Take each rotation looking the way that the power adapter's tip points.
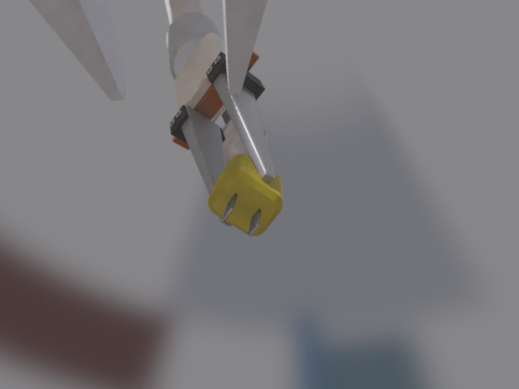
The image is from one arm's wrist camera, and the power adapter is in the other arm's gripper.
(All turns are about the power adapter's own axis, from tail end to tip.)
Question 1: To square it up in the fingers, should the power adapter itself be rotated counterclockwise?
Yes
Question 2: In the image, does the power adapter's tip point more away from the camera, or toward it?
Toward
